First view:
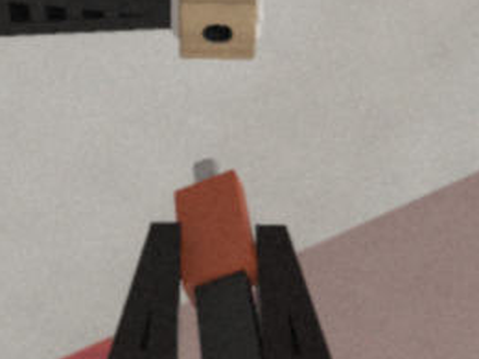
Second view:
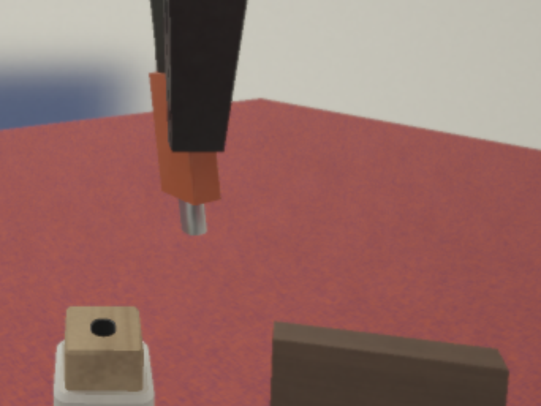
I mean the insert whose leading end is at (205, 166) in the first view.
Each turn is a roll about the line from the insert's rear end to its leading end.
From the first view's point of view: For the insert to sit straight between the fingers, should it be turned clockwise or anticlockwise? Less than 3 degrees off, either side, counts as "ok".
Clockwise

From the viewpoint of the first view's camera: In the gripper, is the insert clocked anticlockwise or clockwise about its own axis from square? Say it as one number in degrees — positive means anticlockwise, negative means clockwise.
+23

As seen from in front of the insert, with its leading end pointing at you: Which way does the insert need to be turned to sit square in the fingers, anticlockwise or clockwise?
Anticlockwise
